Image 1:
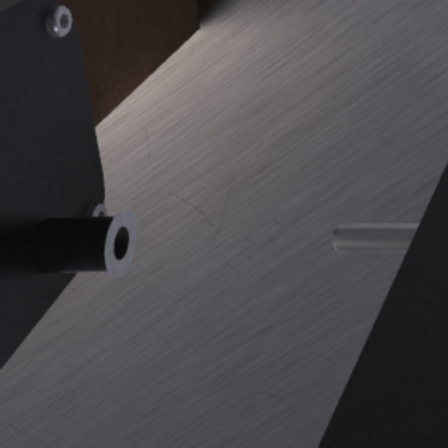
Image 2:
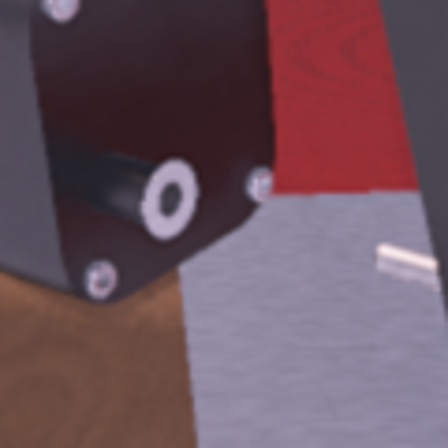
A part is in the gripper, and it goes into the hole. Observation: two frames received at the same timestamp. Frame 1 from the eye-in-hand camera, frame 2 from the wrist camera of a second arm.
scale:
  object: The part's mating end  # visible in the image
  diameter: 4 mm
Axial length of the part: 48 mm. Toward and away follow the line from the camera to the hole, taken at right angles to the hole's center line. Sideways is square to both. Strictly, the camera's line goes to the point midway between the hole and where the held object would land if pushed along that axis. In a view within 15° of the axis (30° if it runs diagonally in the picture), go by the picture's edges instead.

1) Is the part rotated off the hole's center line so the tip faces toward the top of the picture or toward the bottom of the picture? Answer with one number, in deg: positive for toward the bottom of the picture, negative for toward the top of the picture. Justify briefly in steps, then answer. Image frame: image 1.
Tip at [334, 237]
10 mm back along its center line: [402, 237]
If it were straight, that would be at [402, 235]
The difference has a component of 2.1 px toward the bottom of the picture
At about 7.18 px/mm, that's 2.1 / 7.18 = 0.3 mm
Its tail end leans asin(0.3 / 10) = 2° that way, so its tip points toward the top of the picture
Answer: -2
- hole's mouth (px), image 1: [121, 243]
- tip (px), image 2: [382, 255]
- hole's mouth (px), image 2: [170, 199]
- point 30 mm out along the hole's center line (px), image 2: [368, 254]
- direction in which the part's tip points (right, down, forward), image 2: [-0.80, -0.26, 0.54]
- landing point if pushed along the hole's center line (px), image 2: [170, 197]
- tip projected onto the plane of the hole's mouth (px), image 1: [120, 244]
